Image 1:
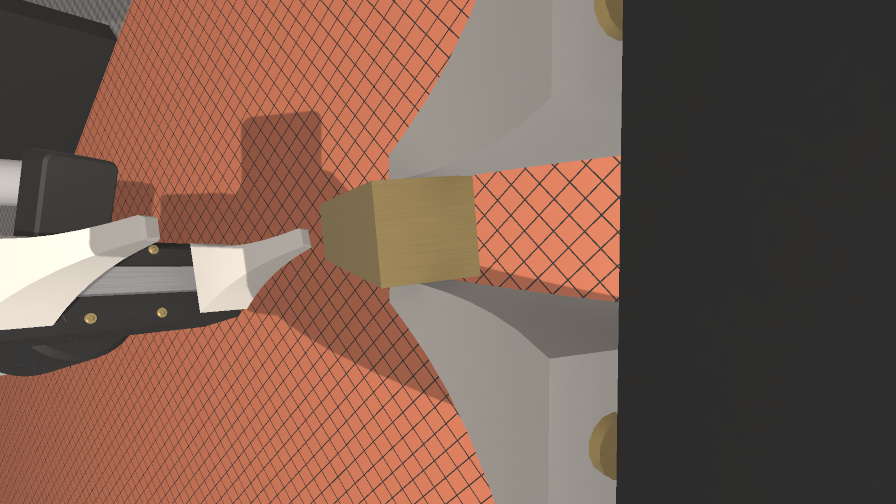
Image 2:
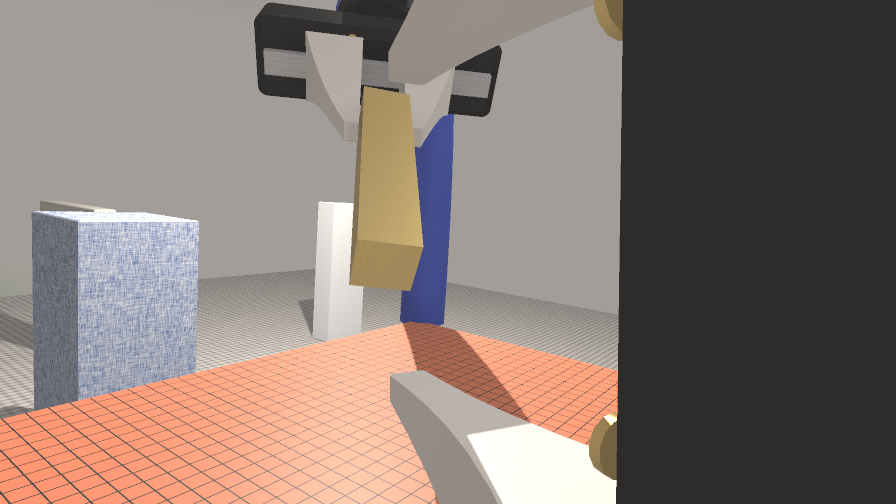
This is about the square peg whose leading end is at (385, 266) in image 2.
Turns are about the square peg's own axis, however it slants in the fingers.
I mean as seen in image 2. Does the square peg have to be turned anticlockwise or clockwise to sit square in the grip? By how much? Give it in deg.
Anticlockwise, 5.0 degrees

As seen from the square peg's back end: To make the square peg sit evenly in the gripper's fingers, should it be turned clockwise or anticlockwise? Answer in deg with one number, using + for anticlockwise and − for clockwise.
-5.0

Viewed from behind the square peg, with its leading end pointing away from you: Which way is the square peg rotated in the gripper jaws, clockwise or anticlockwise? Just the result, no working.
Anticlockwise
